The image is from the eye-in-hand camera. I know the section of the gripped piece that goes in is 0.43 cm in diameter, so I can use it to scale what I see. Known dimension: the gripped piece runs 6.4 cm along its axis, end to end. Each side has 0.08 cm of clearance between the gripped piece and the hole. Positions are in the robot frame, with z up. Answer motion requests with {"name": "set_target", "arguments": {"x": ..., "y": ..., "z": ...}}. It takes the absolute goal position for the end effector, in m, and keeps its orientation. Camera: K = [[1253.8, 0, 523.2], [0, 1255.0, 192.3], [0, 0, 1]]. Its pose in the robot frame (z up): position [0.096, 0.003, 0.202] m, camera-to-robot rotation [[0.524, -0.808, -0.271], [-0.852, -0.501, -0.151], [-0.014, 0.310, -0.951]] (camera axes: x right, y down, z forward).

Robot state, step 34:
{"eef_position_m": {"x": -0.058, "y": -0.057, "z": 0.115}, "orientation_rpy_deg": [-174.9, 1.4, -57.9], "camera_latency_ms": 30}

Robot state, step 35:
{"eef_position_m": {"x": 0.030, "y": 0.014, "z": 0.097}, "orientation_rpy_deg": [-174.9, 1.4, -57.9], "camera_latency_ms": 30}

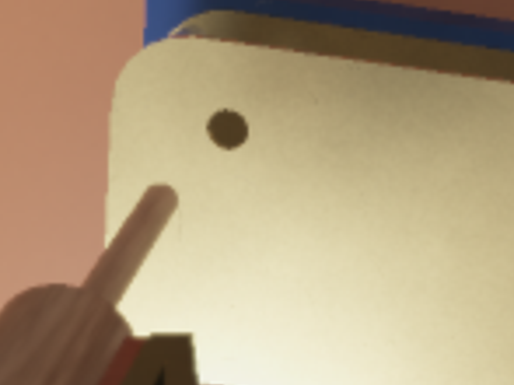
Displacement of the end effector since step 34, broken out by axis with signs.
{"x": 0.088, "y": 0.071, "z": -0.018}
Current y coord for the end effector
0.014 m
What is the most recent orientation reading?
[-174.9, 1.4, -57.9]
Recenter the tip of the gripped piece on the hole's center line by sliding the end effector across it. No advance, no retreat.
{"name": "set_target", "arguments": {"x": 0.033, "y": 0.013, "z": 0.097}}
